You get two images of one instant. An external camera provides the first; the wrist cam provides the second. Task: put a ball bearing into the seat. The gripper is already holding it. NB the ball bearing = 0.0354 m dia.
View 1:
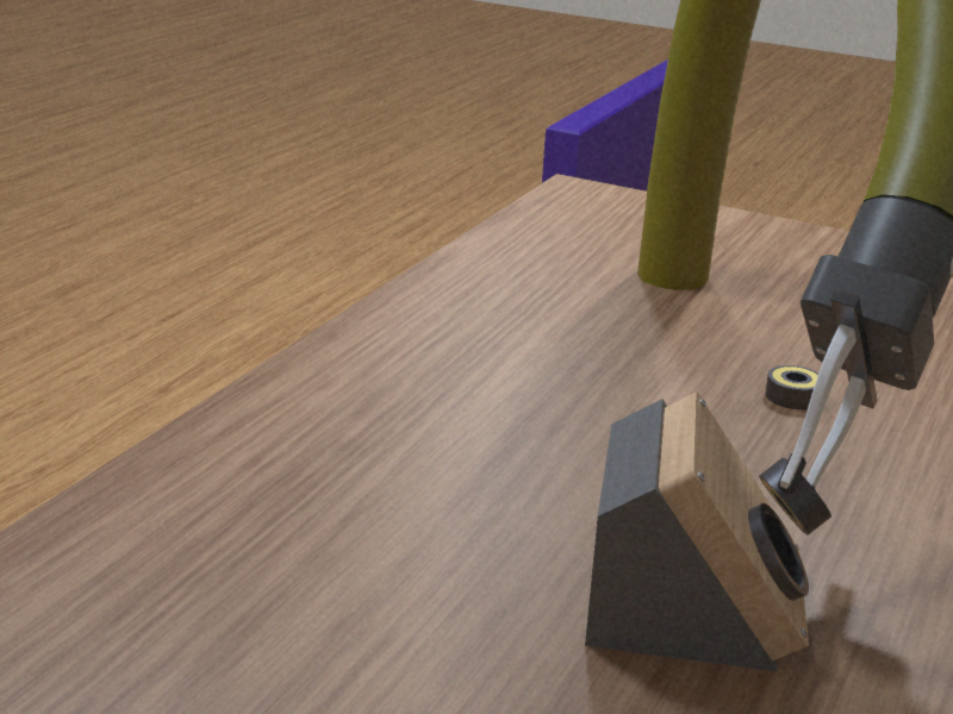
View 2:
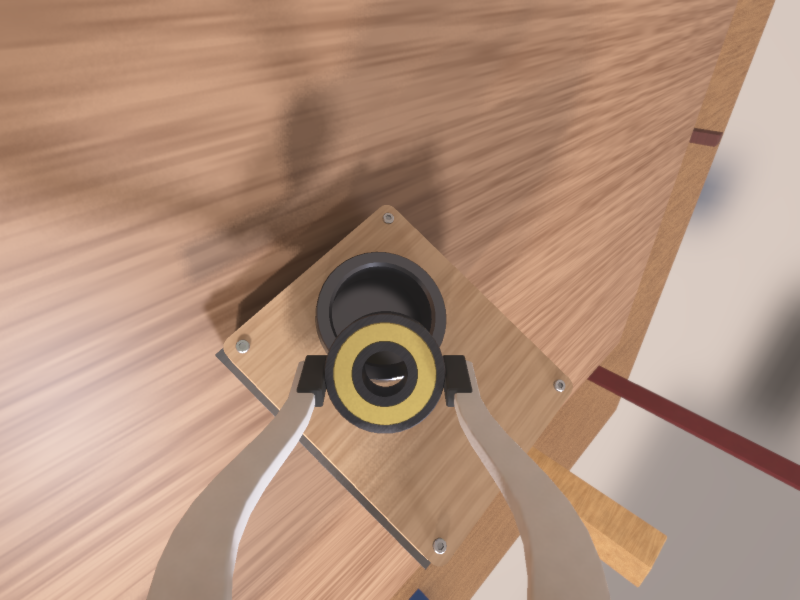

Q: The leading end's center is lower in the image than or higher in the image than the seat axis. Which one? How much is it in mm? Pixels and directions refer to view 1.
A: 18 mm higher

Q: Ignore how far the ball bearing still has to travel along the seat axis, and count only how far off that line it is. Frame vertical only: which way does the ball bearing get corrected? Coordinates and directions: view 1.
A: Toward the bottom

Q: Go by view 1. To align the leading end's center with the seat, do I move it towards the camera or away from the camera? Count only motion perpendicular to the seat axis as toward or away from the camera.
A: Towards

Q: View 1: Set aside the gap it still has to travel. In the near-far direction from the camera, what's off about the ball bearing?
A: It's too far from the camera.

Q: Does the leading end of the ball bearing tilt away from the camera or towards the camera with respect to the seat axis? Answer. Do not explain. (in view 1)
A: Towards

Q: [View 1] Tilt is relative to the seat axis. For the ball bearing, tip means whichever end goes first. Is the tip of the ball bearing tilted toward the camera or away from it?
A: toward

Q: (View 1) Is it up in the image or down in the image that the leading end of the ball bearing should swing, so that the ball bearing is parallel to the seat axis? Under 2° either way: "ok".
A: Up
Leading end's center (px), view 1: (783, 505)
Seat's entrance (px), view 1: (784, 548)
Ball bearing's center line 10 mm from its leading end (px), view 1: (800, 492)
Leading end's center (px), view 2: (385, 365)
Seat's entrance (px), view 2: (383, 313)
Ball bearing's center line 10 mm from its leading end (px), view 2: (385, 371)
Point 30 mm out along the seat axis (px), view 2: (404, 286)
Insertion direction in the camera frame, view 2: [-0.22, 0.28, 0.94]
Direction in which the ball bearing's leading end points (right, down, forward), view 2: [0.00, -0.03, 1.00]
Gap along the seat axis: 7 mm
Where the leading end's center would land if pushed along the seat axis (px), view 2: (381, 368)
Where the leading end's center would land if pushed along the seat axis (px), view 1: (770, 511)

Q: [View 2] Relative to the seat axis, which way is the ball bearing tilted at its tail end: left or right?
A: Left

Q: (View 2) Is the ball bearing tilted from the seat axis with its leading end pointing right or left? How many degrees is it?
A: 12° right
